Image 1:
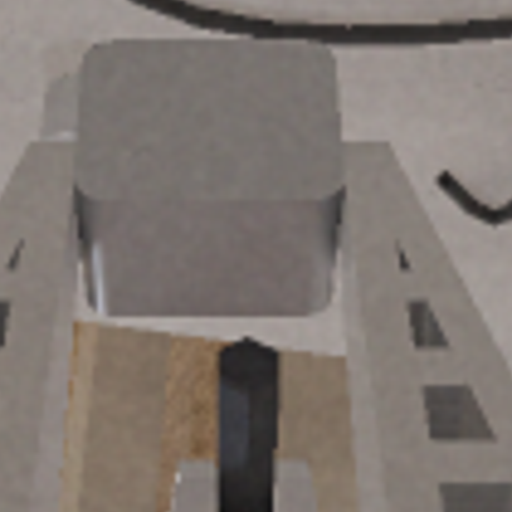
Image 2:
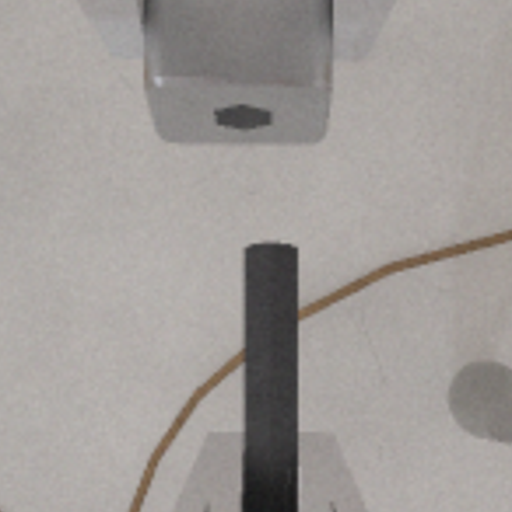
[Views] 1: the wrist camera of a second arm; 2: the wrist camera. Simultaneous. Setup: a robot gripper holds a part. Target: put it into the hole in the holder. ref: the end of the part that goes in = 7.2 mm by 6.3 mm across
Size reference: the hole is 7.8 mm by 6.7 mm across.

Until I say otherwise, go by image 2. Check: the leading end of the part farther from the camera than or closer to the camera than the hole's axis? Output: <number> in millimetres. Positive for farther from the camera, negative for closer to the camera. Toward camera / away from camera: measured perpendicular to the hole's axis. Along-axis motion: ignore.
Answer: -2.3
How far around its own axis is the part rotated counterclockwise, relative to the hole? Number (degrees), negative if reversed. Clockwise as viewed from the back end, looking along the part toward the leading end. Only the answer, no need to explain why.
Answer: 0
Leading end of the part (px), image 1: (248, 363)
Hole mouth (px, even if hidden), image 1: (213, 237)
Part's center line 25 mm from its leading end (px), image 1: (244, 492)
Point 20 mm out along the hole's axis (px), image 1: (213, 363)
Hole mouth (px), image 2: (243, 117)
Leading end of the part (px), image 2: (271, 249)
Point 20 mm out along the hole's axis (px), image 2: (242, 280)
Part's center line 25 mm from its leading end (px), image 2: (270, 460)
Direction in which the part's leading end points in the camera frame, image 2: [0.00, -1.00, 0.07]
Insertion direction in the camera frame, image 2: [0.00, -1.00, 0.07]
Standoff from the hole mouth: 16.9 mm
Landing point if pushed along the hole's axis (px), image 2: (272, 110)
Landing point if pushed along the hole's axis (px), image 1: (252, 256)
